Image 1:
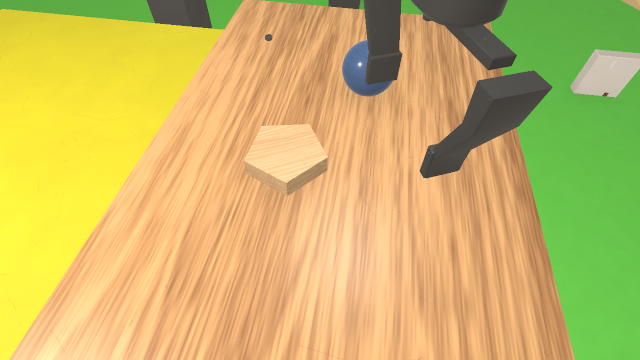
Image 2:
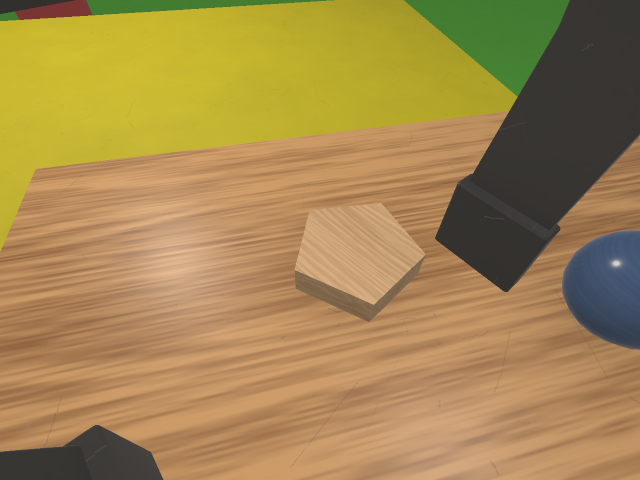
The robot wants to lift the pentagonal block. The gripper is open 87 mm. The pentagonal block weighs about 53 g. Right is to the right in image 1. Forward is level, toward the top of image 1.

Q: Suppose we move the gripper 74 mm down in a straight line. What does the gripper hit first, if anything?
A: Nothing
